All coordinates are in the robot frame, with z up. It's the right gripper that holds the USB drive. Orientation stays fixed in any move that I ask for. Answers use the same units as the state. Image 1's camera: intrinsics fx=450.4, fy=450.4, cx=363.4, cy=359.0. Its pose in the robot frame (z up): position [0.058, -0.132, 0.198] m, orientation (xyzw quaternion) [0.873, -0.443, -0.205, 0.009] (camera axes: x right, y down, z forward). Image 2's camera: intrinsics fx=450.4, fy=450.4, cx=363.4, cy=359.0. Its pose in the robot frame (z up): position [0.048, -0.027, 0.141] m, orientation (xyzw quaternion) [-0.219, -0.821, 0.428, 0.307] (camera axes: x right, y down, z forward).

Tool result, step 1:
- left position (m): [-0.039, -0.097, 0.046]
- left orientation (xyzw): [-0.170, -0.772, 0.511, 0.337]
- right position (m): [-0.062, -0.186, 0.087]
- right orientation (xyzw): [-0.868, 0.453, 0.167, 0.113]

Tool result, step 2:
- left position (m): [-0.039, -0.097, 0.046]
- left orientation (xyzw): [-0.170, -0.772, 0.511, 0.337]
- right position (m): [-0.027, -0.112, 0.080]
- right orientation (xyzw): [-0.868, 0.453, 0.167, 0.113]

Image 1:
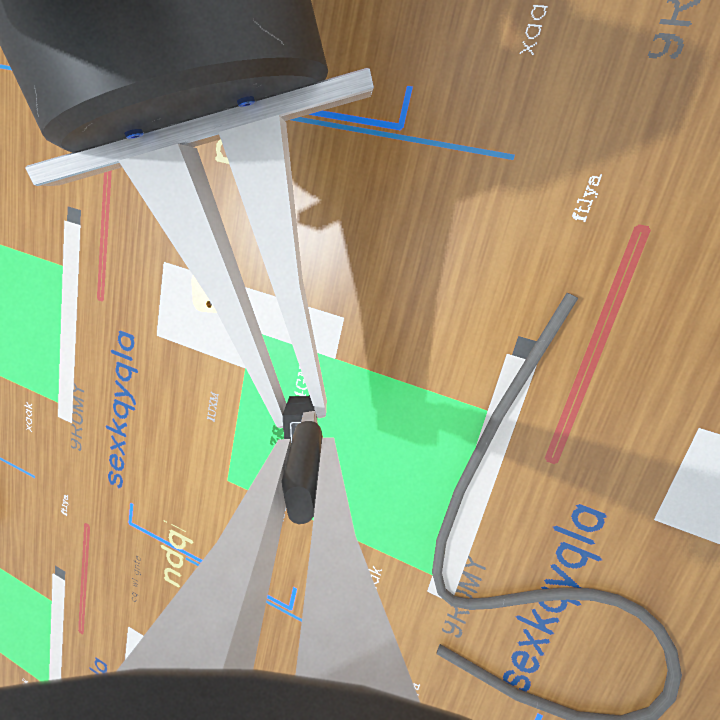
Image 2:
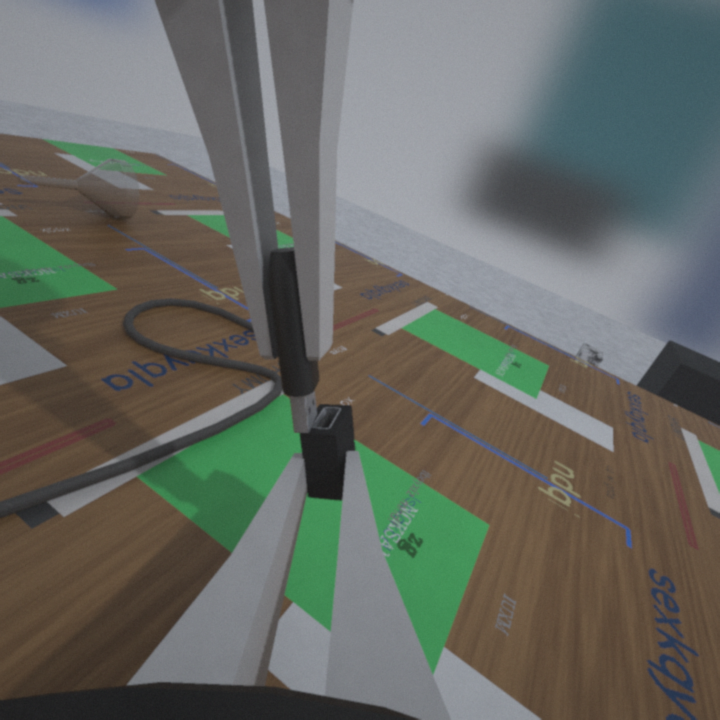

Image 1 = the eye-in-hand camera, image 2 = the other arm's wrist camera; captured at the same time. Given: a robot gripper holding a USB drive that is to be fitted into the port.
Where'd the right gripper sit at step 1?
[-0.062, -0.186, 0.087]
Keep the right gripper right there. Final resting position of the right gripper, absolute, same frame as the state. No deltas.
[-0.027, -0.112, 0.080]
